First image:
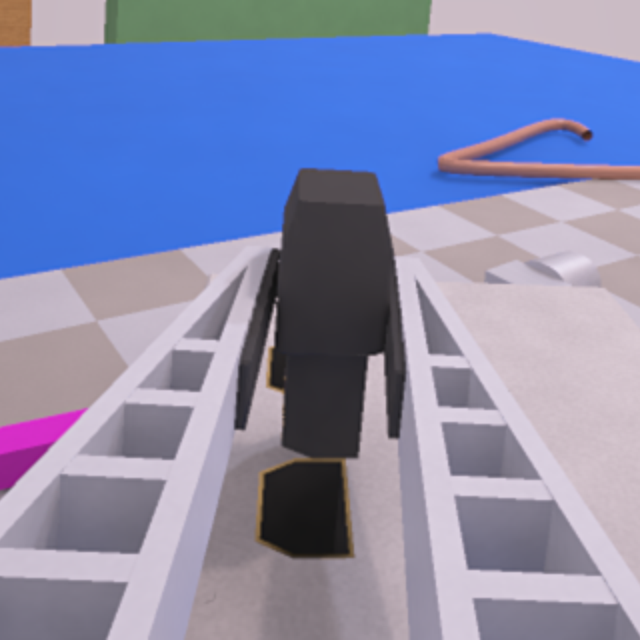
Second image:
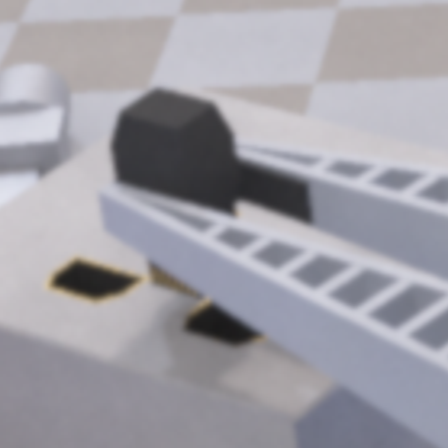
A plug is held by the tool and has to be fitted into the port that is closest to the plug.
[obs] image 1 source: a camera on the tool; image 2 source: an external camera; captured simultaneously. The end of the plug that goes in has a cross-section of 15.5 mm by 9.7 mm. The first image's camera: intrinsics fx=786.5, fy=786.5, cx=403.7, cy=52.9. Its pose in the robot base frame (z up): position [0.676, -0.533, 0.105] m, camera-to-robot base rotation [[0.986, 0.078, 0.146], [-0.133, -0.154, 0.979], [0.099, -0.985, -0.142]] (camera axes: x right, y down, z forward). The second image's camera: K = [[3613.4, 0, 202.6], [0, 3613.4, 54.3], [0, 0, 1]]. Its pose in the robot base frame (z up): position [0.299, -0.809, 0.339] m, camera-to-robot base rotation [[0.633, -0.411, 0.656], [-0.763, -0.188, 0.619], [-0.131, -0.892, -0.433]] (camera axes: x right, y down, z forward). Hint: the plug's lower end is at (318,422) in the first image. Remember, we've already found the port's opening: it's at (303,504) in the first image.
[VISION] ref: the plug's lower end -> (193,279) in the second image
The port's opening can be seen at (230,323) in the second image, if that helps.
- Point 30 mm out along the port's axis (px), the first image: (324,276)
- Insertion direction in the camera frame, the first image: [-0.10, 0.98, 0.14]
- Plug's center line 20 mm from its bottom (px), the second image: (177,176)
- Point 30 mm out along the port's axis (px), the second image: (206,167)
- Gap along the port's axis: 6 mm
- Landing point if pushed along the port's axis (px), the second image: (197,307)
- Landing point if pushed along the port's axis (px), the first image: (315,459)

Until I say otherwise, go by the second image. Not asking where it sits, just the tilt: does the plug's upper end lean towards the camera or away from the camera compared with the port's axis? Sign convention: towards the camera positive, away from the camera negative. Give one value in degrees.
0

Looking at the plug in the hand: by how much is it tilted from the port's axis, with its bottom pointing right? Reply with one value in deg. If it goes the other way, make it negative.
0

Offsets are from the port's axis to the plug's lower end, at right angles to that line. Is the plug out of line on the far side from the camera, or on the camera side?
On the far side from the camera, 7 mm.

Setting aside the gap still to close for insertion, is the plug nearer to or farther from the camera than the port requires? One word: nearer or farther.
farther

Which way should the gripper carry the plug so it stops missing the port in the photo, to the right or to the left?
It should carry it to the right.

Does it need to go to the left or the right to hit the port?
right

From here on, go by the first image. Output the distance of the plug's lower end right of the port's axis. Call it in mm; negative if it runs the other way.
1

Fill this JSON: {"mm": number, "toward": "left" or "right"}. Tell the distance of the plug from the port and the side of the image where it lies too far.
{"mm": 1, "toward": "right"}
